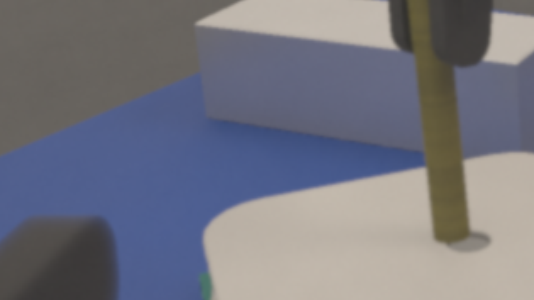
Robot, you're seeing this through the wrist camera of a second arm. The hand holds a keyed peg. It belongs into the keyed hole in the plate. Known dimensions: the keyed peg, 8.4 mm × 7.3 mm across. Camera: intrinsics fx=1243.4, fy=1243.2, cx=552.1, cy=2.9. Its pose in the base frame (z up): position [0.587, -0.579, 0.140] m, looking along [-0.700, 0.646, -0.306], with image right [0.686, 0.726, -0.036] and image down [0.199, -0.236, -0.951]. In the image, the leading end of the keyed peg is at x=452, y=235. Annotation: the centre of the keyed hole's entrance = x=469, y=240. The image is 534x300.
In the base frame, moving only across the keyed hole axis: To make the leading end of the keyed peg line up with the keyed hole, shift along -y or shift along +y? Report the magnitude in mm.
1 mm +y
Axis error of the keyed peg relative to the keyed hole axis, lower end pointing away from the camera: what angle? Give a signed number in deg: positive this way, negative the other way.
-3
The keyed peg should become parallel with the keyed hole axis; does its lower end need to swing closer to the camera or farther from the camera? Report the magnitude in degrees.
3 deg farther
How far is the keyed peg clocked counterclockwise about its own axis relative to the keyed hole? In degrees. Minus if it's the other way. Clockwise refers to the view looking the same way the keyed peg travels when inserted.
+23
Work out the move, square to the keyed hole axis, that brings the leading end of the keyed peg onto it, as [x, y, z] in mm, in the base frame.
[3.4, 1.4, 0.0]
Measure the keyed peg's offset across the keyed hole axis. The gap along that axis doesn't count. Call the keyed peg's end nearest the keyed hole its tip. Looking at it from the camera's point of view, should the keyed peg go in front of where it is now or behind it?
front
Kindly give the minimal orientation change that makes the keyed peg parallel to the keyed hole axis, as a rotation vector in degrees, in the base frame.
[1, 4, 0]
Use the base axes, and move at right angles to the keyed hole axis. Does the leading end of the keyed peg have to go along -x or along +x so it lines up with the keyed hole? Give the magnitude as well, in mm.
3 mm +x
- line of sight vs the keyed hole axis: 62 deg
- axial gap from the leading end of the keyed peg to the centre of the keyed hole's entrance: 0 mm
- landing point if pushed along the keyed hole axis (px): x=452, y=237
